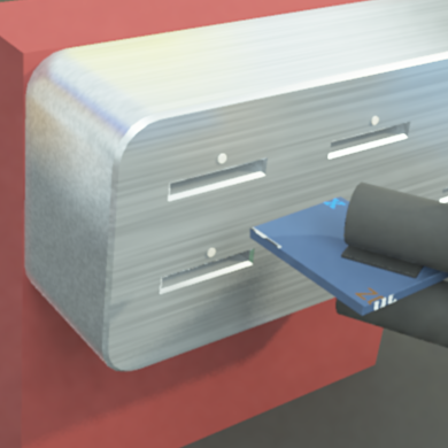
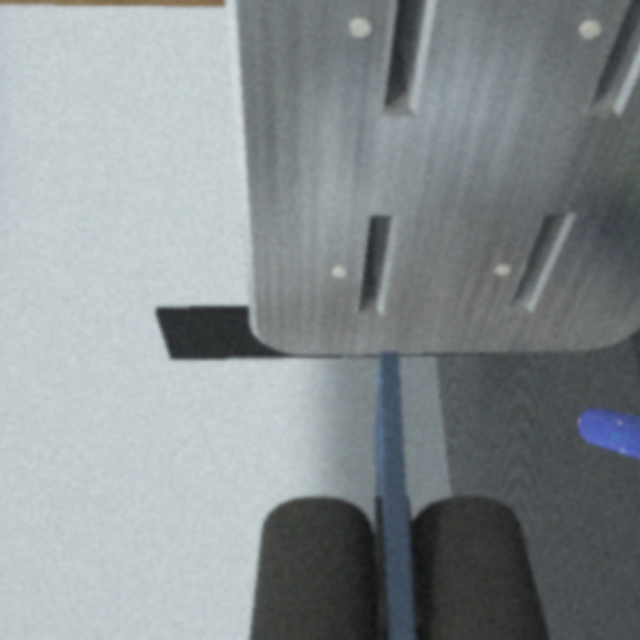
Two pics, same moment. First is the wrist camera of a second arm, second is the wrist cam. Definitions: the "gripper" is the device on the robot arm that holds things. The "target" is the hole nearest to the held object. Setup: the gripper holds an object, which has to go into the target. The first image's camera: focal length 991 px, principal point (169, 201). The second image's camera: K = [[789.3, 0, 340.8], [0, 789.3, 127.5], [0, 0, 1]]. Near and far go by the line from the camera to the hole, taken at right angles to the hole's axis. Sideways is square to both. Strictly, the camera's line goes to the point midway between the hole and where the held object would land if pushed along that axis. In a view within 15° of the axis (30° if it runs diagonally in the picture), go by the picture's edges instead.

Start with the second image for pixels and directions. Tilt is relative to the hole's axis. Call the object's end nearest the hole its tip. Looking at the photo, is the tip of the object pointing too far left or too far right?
It's pointing too far right.
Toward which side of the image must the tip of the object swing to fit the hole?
Left
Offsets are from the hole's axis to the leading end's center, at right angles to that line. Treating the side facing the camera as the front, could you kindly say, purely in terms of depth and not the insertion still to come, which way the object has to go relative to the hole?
Toward the back
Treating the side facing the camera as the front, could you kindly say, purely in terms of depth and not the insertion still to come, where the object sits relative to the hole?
In front of it
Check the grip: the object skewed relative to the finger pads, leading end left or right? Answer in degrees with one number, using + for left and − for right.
0
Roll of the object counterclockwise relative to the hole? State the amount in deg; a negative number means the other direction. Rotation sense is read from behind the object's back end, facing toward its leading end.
3
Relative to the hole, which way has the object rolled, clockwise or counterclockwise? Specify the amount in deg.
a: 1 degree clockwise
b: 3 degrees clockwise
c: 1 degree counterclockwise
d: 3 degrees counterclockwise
d
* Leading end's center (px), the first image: (295, 216)
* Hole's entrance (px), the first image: (219, 178)
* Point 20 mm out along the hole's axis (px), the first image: (278, 221)
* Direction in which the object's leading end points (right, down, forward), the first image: [-0.56, -0.41, 0.72]
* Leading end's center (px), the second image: (385, 396)
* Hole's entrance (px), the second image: (374, 270)
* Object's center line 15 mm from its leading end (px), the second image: (390, 528)
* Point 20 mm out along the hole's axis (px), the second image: (386, 405)
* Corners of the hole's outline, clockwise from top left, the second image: (370, 219), (393, 218), (378, 314), (358, 314)
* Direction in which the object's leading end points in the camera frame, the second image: [0.00, -0.73, 0.68]
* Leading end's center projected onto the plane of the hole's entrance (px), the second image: (373, 254)
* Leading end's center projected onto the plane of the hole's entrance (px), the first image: (234, 172)
